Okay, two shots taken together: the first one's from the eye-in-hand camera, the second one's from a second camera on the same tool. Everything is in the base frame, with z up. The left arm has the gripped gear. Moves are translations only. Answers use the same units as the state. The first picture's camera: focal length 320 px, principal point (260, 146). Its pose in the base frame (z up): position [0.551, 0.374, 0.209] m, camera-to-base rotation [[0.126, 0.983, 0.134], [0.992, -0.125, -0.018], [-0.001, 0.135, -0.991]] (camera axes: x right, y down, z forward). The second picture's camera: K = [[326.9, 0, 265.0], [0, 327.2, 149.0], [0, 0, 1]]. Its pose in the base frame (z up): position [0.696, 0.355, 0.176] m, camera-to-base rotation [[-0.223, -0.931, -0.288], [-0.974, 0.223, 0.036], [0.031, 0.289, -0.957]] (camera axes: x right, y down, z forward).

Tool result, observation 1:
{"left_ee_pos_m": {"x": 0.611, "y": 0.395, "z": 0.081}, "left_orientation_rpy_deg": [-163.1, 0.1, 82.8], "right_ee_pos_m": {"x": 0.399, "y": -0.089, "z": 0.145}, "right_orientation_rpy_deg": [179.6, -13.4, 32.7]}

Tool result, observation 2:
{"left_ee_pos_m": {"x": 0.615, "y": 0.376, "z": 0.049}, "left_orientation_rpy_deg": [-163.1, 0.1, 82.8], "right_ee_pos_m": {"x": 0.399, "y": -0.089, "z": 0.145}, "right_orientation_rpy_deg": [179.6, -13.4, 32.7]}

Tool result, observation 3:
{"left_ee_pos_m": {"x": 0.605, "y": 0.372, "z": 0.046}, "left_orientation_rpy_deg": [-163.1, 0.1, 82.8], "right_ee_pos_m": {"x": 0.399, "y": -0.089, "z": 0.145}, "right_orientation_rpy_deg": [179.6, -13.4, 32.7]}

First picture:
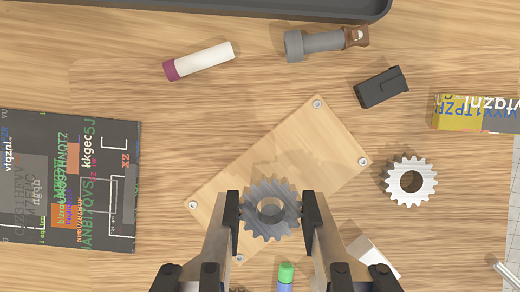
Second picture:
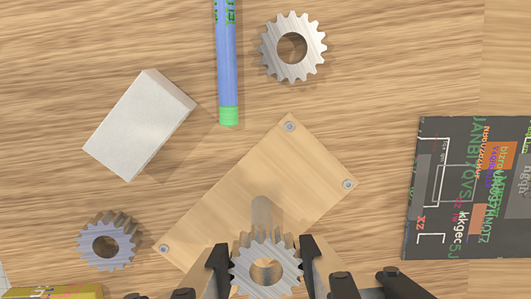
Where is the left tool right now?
{"x": 0.605, "y": 0.372, "z": 0.046}
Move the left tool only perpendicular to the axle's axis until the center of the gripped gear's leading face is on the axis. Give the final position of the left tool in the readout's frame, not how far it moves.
{"x": 0.612, "y": 0.372, "z": 0.046}
